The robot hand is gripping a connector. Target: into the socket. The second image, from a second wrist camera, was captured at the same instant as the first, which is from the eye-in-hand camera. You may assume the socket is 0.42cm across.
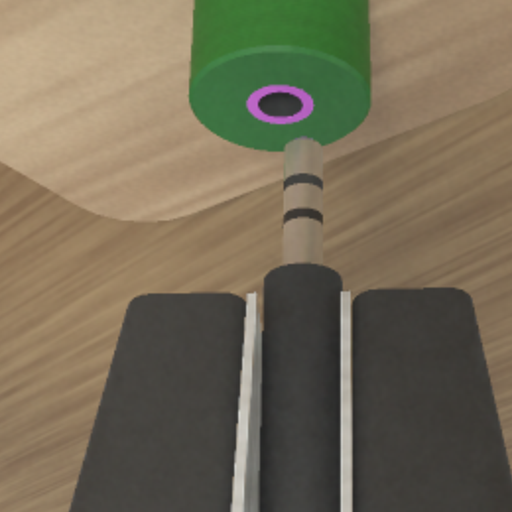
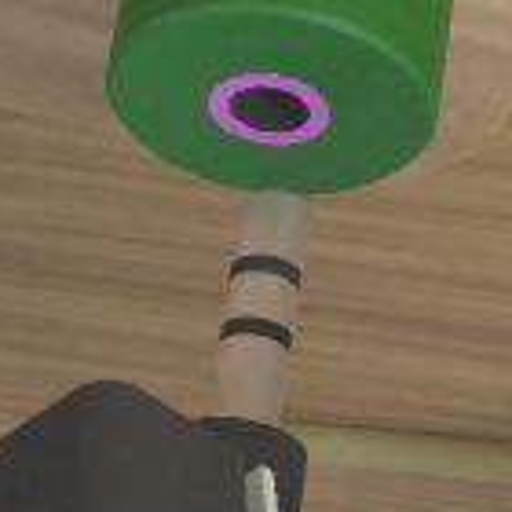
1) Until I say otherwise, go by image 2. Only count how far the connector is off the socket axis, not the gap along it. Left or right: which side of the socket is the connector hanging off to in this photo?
right
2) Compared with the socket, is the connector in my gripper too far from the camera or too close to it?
It's too far from the camera.
